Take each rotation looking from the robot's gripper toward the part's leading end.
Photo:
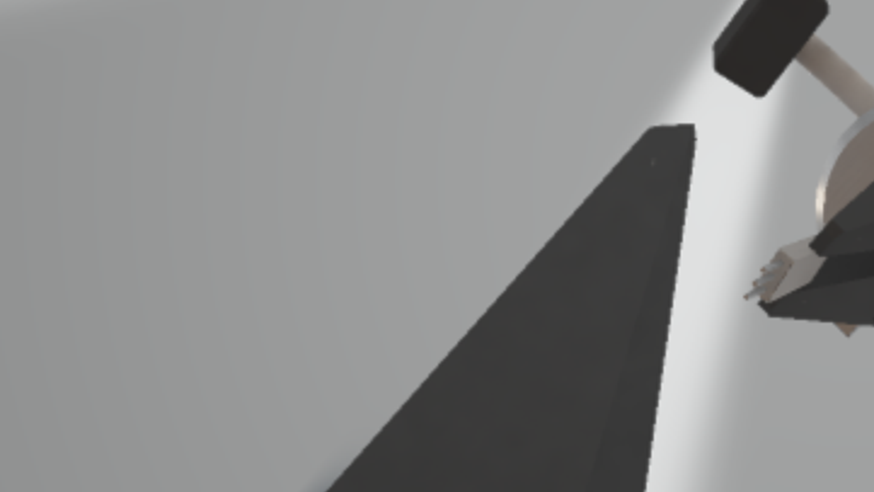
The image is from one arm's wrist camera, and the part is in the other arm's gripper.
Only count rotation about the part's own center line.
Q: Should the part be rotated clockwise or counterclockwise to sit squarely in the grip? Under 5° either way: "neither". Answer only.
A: counterclockwise
